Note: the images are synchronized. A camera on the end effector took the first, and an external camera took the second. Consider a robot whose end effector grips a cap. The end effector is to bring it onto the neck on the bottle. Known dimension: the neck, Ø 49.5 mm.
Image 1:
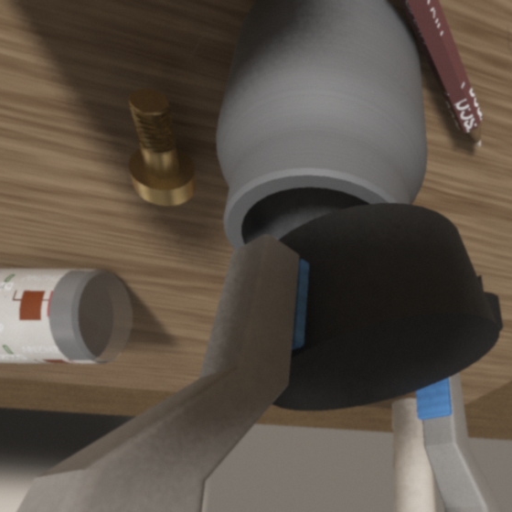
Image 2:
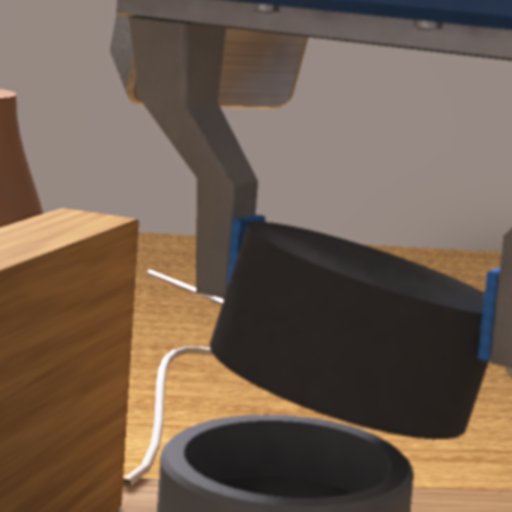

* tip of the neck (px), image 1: (319, 243)
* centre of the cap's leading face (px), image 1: (357, 279)
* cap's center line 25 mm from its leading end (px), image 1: (383, 371)
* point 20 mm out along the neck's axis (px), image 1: (315, 308)
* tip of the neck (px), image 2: (287, 456)
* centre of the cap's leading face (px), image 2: (337, 385)
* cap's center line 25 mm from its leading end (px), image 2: (376, 266)
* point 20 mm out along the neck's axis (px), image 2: (295, 357)
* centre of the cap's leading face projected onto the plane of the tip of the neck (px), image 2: (332, 447)
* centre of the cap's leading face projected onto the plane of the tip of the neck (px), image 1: (358, 237)

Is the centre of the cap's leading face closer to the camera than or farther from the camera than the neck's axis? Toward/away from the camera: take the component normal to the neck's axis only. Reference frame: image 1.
closer

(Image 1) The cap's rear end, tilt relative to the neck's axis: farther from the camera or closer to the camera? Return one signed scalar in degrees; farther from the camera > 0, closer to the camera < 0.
+0.1

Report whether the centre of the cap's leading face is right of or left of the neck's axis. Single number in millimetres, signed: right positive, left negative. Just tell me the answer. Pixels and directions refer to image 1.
+10.3

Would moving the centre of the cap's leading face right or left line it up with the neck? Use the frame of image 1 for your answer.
left

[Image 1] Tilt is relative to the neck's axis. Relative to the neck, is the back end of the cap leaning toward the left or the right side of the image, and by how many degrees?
Toward the right side, 14.1 degrees

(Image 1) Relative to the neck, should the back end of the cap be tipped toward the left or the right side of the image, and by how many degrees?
Toward the left side, 14.1 degrees
